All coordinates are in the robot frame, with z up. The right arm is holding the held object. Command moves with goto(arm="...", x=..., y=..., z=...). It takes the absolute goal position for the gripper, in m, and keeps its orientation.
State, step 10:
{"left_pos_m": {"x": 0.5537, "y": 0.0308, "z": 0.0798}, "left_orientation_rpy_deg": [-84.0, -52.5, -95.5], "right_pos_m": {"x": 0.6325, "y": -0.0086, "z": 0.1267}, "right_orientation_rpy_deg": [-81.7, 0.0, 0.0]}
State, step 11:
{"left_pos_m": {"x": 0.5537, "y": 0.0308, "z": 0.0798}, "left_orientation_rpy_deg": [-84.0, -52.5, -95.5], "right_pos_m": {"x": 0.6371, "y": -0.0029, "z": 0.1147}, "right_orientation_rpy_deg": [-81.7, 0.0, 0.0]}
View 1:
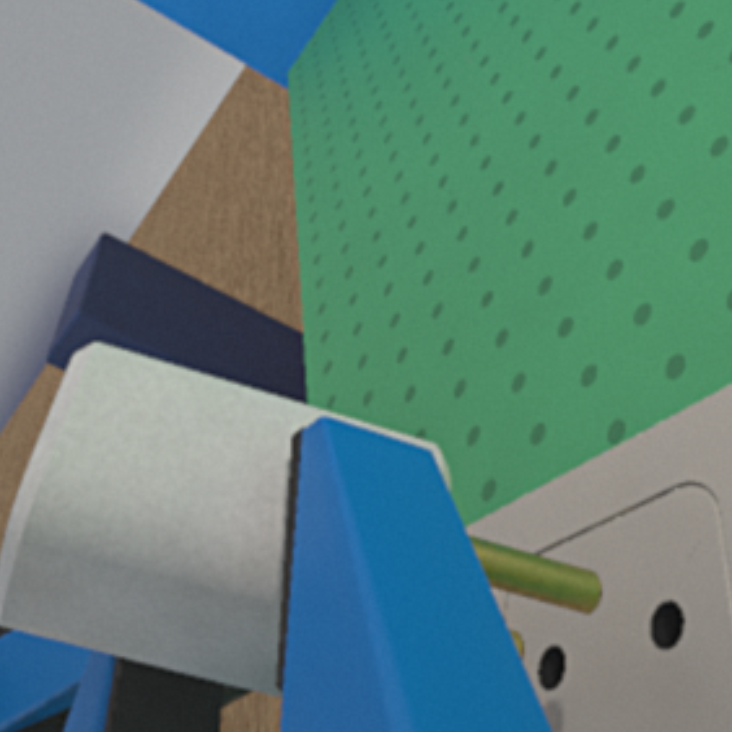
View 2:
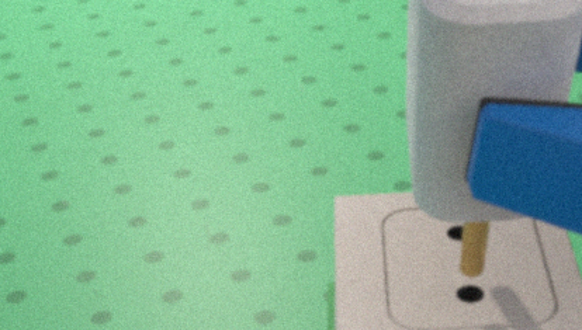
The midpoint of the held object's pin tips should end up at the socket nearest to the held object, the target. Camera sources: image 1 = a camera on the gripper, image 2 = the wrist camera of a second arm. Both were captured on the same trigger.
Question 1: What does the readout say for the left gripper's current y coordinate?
0.0308 m
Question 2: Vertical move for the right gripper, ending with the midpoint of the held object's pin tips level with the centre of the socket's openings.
goto(arm="right", x=0.6371, y=-0.0029, z=0.1068)
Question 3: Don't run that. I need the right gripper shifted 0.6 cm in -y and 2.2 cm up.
goto(arm="right", x=0.6371, y=-0.0089, z=0.1367)
